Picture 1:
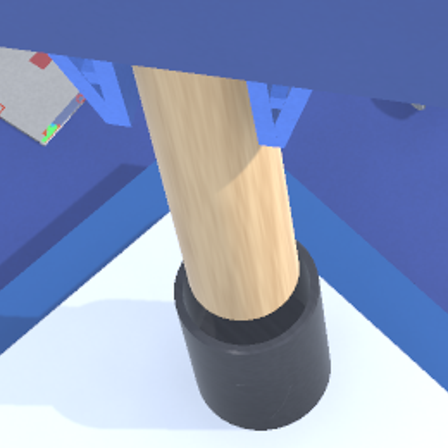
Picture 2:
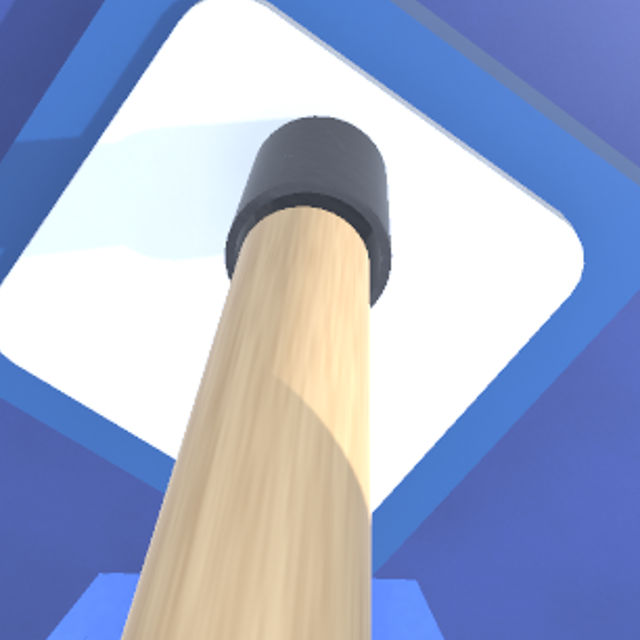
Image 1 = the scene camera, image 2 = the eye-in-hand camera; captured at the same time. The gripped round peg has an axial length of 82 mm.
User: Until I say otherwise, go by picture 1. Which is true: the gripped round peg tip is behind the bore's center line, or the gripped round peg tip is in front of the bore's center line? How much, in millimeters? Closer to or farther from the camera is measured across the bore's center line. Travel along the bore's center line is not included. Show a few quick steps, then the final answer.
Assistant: Picture 1: tip at (243, 270), bore at (246, 287)
Picture 2: tip at (304, 267), bore at (308, 260)
Let g be the gap along the axis, d the offset away from picture 1's camera, and s the offset to the right in picture 1
s ≈ 0.1 mm
In picture 1 it looks 2.7 mm out along the axis: 0.46 g + 0.89 d = 2.7
In picture 2 it looks 0.9 mm out along the axis: 0.44 g - 0.78 d - 0.44 s = 0.9
Solving: g = 3.9 mm, d = 1.0 mm
Final answer: Behind, 1.0 mm
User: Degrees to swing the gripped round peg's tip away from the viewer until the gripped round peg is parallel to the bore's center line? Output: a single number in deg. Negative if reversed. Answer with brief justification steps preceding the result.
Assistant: If it were straight, the gripped round peg would be seen about 28° from end-on
It's seen about 28° from end-on
Its back end leans 28 - 28 = 0°
Final answer: 0
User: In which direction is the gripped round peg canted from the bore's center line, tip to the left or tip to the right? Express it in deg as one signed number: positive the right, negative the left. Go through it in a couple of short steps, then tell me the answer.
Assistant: Tip at (243, 270)
50 mm back along its center line: (208, 102)
If it were straight, that would be at (208, 101)
The difference has a component of 0.7 px to the left
At about 7.39 px/mm, that's 0.7 / 7.39 = 0.1 mm
Its back end leans asin(0.1 / 50) = 0° that way
Final answer: 0
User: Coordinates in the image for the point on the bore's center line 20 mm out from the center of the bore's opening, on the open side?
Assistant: (233, 226)
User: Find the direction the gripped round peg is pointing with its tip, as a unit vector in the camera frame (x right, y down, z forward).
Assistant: [0.04, 0.41, 0.91]
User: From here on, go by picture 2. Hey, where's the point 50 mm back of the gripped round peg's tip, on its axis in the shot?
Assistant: (261, 553)
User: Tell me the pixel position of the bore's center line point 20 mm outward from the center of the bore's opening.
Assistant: (297, 337)
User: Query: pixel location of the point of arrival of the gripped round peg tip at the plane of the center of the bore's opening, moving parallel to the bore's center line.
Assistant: (306, 254)
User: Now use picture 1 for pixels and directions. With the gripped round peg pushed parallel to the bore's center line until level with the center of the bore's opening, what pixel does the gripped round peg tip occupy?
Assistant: (245, 281)
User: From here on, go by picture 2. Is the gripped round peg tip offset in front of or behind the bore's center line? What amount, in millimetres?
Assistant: In front, 0.9 mm
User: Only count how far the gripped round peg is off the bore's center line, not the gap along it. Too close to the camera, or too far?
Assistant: Too close.
